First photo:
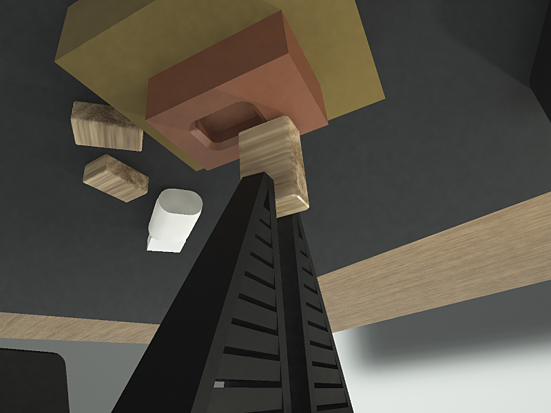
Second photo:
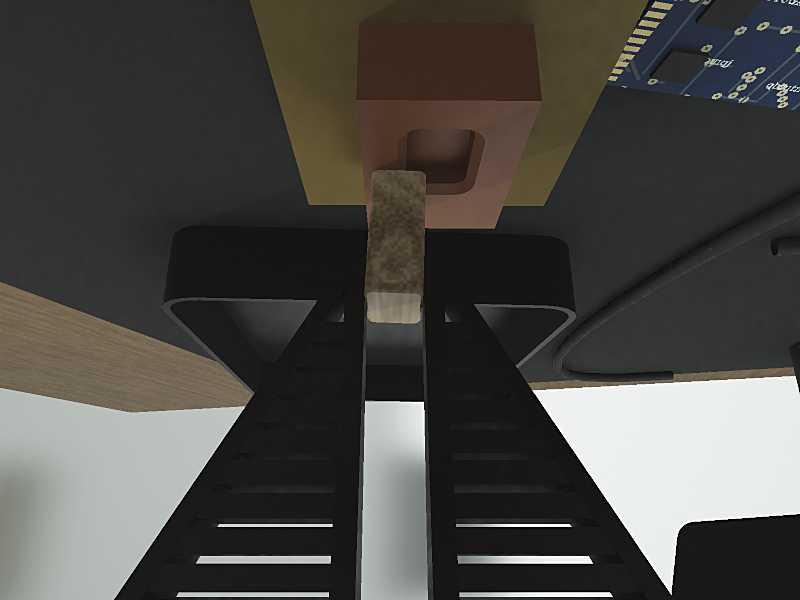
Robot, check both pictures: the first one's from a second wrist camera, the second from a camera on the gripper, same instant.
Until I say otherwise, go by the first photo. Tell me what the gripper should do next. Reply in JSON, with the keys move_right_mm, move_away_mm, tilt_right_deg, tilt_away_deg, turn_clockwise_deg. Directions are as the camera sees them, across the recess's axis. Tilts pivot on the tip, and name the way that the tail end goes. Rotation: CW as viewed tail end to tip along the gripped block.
{"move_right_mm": -9.8, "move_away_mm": -2.4, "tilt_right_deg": 1, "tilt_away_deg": -3, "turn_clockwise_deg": 0}

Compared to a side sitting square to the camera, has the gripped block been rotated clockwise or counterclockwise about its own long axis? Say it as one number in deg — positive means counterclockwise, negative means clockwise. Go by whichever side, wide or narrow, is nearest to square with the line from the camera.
+23
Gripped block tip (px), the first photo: (268, 132)
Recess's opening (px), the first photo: (229, 127)
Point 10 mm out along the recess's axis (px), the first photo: (231, 160)
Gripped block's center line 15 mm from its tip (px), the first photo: (273, 183)
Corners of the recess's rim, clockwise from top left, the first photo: (191, 127), (246, 103), (266, 128), (215, 149)
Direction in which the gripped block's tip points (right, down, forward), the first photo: [-0.08, -0.90, 0.43]
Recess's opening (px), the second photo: (438, 165)
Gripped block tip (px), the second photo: (398, 192)
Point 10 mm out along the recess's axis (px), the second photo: (439, 219)
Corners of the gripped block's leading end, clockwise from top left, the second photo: (371, 167), (426, 169), (422, 214), (374, 212)
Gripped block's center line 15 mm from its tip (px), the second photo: (395, 269)
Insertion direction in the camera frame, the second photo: [0.00, -0.94, 0.34]
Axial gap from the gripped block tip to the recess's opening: 0.5 mm
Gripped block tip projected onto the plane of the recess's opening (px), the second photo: (398, 190)
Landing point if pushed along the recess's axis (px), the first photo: (268, 131)

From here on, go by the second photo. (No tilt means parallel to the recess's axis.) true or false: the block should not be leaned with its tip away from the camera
true

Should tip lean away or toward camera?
toward
